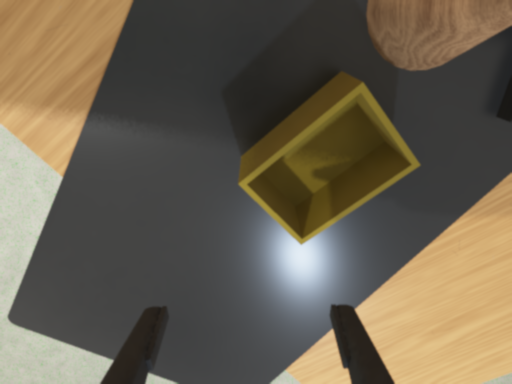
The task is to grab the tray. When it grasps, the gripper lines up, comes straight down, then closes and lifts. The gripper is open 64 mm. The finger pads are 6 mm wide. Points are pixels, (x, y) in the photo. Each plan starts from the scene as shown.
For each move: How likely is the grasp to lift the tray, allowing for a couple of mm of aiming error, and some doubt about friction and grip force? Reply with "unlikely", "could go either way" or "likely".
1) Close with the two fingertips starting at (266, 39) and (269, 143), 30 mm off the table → unlikely
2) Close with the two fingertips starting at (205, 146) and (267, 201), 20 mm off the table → unlikely
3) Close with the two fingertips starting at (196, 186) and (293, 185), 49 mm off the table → could go either way
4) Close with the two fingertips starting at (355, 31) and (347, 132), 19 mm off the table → likely
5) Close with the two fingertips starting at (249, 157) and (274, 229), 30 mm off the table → unlikely
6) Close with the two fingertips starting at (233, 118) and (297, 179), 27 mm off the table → likely
